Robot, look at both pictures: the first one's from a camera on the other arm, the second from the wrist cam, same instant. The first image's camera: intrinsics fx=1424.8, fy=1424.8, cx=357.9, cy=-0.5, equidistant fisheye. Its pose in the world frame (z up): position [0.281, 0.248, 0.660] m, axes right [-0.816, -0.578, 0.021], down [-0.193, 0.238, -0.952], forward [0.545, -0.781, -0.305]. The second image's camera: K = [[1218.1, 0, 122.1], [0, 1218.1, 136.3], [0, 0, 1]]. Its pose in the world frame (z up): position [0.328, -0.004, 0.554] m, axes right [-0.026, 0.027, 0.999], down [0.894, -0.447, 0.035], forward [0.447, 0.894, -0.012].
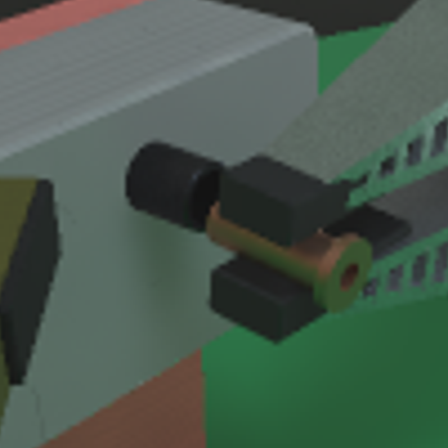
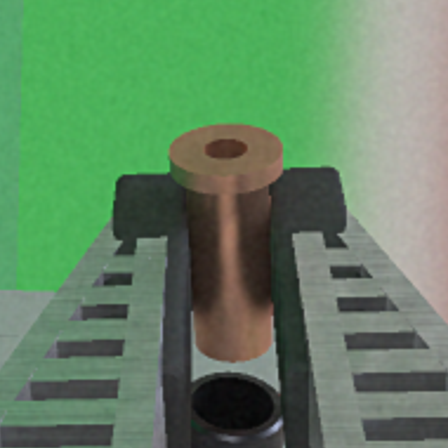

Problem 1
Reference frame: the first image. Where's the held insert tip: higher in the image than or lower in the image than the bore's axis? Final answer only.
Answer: Lower

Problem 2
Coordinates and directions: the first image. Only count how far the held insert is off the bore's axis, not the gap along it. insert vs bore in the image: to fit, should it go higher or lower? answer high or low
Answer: high

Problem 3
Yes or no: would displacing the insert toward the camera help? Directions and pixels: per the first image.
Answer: No

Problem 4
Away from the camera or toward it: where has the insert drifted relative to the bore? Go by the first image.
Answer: Toward it

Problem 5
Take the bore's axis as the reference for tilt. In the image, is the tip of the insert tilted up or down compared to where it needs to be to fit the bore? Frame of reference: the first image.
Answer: up

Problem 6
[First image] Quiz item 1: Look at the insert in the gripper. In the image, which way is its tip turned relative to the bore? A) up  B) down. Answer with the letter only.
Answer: A
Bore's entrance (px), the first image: (210,197)
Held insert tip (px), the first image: (224,217)
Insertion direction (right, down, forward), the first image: [-0.82, -0.19, 0.54]
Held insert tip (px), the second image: (233,338)
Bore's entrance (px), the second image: (232,402)
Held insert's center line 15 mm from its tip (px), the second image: (228,218)
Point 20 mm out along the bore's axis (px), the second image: (246,243)
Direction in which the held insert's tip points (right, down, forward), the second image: [0.07, 0.89, 0.45]
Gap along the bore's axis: 5.9 mm
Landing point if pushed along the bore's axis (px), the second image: (229,382)
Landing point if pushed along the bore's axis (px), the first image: (195,206)

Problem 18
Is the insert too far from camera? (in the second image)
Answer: Yes
